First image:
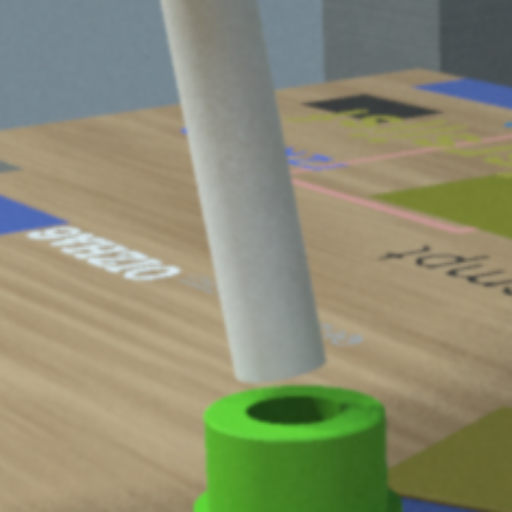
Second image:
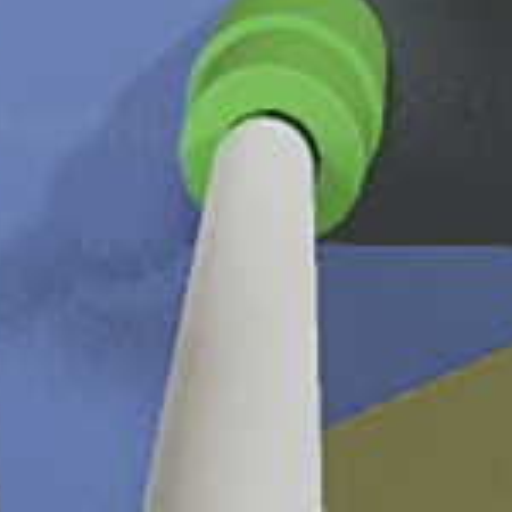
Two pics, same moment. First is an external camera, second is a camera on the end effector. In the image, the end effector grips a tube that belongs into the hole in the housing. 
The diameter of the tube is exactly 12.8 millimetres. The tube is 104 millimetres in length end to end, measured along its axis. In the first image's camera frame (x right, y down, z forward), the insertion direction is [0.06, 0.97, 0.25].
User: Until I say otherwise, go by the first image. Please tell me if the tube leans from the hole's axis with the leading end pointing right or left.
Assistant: right
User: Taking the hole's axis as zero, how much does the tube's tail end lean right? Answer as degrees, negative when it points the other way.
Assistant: -8.8
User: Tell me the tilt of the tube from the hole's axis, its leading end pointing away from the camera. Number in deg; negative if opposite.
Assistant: -2.4
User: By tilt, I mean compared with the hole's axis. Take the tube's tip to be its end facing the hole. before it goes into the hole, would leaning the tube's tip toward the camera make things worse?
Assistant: yes
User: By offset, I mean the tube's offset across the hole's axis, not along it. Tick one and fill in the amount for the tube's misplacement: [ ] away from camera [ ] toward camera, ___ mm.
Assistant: Toward camera, 0.9 mm
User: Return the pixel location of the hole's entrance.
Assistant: (294, 410)
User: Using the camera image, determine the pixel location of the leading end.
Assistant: (281, 368)
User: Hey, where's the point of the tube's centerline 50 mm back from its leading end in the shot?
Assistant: (211, 15)
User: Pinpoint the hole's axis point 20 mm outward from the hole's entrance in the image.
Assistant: (289, 271)
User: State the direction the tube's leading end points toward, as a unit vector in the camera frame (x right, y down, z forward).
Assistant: [0.21, 0.96, 0.19]
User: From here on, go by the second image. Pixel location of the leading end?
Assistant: (262, 168)
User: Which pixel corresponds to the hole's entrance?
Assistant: (270, 157)
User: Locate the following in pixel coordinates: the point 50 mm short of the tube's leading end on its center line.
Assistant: (242, 403)
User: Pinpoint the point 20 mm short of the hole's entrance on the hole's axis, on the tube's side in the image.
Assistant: (247, 242)
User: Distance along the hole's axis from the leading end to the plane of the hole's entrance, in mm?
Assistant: 6.4 mm
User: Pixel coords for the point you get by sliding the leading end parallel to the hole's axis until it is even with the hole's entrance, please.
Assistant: (269, 144)
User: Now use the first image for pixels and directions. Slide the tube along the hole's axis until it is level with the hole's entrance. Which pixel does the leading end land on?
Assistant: (282, 412)
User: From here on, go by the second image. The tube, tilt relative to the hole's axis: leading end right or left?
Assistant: left
